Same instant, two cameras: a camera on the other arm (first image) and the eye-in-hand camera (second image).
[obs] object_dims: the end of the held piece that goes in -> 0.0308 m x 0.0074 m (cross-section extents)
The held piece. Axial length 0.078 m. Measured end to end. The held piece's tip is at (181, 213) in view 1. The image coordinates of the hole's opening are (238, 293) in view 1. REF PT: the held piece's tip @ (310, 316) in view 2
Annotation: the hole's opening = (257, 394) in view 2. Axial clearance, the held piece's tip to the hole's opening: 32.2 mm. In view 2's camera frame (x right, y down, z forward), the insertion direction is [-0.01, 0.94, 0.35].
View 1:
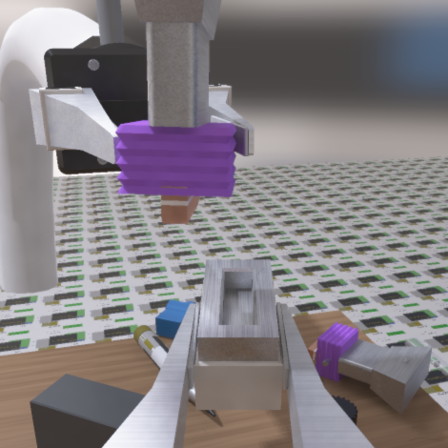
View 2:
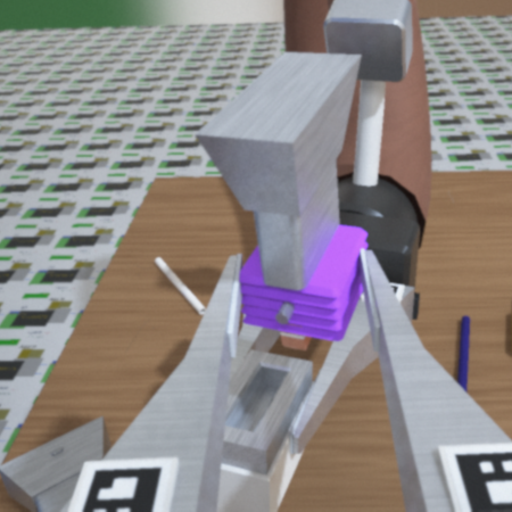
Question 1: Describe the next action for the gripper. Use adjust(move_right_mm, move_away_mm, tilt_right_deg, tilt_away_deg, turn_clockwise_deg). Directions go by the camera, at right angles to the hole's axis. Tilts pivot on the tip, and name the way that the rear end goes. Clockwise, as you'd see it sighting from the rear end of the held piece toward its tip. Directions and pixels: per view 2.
adjust(-17.7, 2.5, 5, 11, -2)
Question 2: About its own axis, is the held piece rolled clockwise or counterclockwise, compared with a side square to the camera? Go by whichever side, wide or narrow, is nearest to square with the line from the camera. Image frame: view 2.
clockwise
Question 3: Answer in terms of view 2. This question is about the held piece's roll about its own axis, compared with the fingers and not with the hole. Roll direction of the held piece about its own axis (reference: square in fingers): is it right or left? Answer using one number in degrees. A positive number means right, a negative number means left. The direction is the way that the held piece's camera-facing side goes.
-20.8
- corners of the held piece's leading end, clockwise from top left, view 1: (177, 203), (198, 204), (187, 224), (162, 223)
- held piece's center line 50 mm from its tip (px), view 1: (181, 39)
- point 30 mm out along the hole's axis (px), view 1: (238, 214)
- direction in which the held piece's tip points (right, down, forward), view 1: [-0.03, 0.96, 0.29]
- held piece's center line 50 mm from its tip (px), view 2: (297, 183)
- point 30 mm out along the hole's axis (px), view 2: (256, 319)
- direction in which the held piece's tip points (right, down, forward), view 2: [0.08, 0.85, 0.53]
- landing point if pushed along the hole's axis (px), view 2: (308, 398)
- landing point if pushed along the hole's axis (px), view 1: (187, 299)
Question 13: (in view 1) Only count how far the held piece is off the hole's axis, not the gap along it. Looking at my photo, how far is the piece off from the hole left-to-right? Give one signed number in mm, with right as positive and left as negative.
-17.7 mm
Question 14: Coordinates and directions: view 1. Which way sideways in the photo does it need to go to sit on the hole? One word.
right
